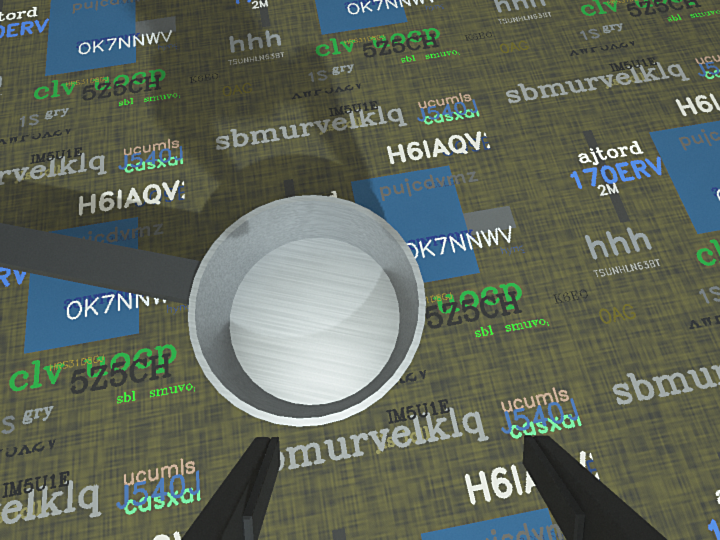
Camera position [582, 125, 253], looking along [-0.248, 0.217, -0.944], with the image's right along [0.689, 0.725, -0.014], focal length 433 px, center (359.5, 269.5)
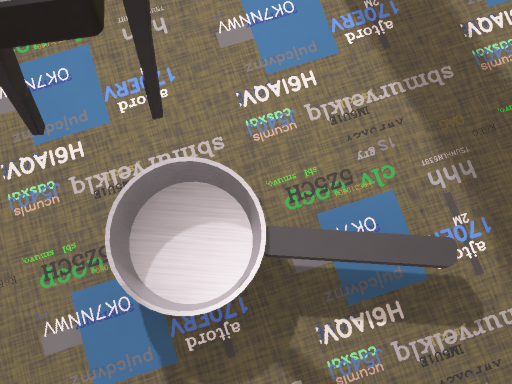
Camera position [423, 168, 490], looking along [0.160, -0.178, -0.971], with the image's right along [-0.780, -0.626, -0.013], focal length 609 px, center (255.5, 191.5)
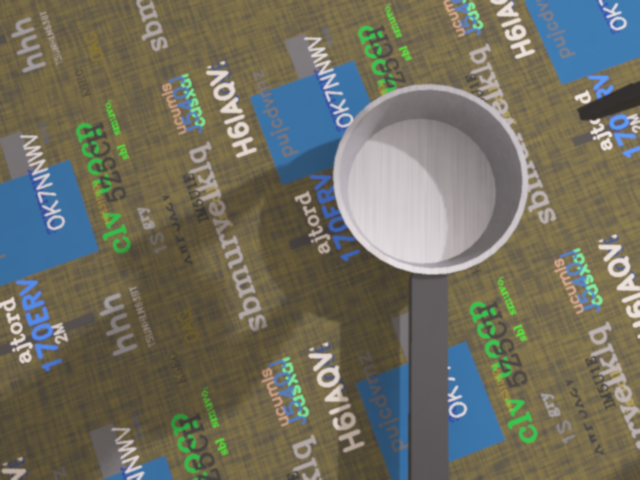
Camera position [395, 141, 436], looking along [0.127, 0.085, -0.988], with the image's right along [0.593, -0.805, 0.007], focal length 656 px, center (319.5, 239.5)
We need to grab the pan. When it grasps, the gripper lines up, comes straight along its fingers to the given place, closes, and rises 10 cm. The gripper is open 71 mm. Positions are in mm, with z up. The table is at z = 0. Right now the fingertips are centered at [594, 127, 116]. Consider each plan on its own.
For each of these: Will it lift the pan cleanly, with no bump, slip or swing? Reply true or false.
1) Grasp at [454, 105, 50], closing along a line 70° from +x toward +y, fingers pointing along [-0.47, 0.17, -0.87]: false
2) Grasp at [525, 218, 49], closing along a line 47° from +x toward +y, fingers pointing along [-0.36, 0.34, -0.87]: false
